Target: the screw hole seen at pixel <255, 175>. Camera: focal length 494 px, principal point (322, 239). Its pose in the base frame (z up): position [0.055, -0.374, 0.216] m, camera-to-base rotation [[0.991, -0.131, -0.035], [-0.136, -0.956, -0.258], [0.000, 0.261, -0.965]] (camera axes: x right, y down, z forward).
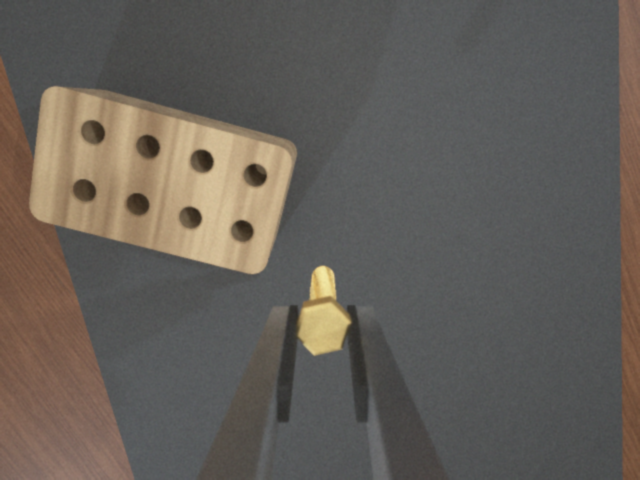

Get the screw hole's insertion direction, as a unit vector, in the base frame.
[0.00, 0.00, -1.00]
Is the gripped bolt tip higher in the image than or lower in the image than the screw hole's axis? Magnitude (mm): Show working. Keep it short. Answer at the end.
Tip at (323, 276), screw hole at (255, 175)
Gap along the axis ≈ 10.9 mm
Pushed straight in, it lands at (322, 266)
Its miss has a component of 91.1 px toward the bottom of the picture
Scale that way ≈ 2.63 px/mm
Offset = 91.1 / 2.63 = 34.6 mm
Final answer: 34.6 mm lower
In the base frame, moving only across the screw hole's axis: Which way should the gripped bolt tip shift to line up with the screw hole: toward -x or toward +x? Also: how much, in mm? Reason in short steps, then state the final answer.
Move to the right ≈ -24.6 mm, along [0.99, -0.14, 0.00]
Move toward the bottom of the picture ≈ -34.7 mm, along [-0.14, -0.99, 0.00]
x: -24.6 × 0.99 + -34.7 × -0.14 = -19.5 mm
Final answer: 19.5 mm -x
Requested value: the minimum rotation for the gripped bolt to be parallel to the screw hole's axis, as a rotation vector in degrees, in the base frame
[6, -1, 0]
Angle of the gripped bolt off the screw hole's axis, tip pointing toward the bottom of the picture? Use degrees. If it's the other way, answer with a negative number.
+6
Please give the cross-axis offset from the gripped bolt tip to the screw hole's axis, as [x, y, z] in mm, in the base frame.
[-19.6, 37.7, 0.0]
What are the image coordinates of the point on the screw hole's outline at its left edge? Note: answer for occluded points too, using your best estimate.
(243, 175)
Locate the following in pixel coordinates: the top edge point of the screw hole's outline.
(254, 163)
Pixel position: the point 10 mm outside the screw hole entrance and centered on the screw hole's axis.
(251, 179)
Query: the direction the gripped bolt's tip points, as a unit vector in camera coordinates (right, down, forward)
[0.00, -0.16, 0.99]
